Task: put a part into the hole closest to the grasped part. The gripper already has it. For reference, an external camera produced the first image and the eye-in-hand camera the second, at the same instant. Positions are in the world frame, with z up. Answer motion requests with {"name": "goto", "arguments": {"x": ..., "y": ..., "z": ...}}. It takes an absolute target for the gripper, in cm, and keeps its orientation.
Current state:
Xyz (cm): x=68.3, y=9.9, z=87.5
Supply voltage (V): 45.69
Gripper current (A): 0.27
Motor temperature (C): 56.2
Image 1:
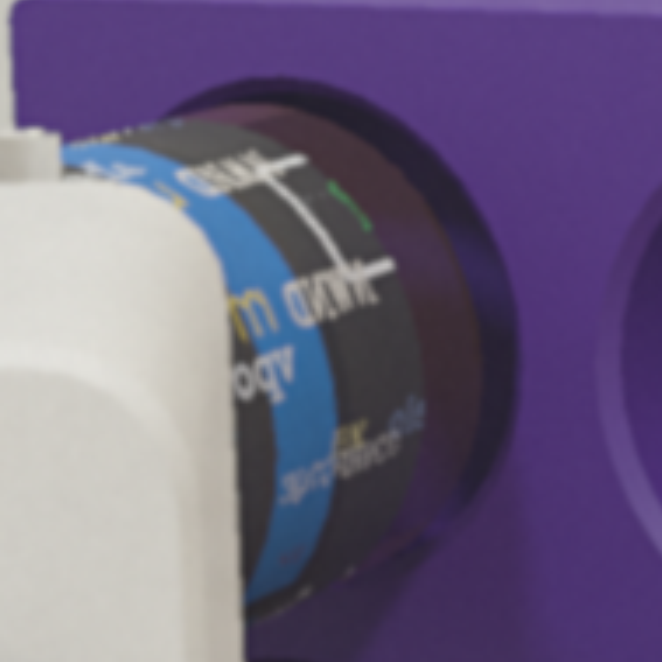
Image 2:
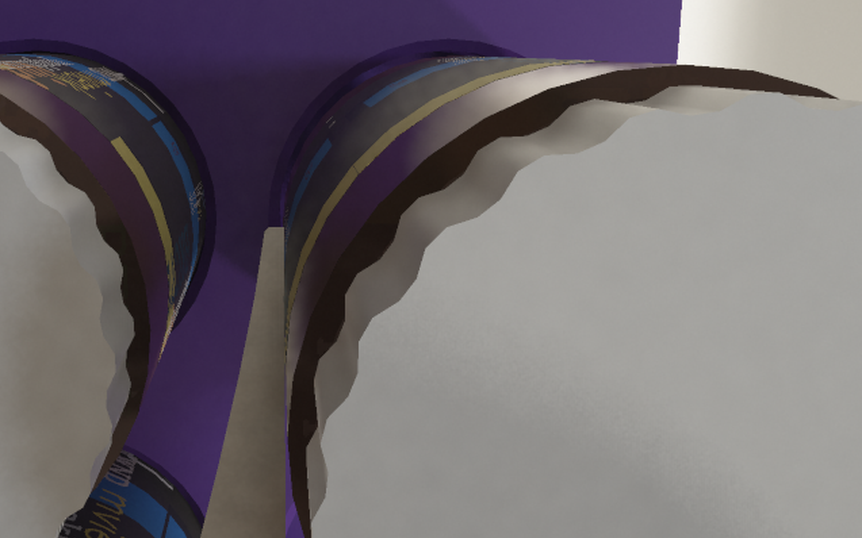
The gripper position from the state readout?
x=68.3, y=9.9, z=87.5
